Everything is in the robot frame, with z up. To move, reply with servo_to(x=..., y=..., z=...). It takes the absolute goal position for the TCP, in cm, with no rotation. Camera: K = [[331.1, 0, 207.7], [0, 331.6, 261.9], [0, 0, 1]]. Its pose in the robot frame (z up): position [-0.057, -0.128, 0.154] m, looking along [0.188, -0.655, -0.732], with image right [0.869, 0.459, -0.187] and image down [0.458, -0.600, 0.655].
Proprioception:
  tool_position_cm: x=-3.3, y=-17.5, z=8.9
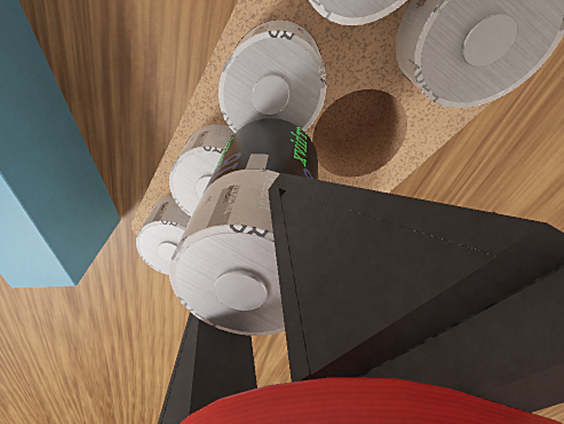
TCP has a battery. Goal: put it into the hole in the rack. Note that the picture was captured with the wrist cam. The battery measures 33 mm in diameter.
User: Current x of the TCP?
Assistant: -3.3
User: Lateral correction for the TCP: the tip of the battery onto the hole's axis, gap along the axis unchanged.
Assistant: servo_to(x=-0.6, y=-15.7, z=8.9)
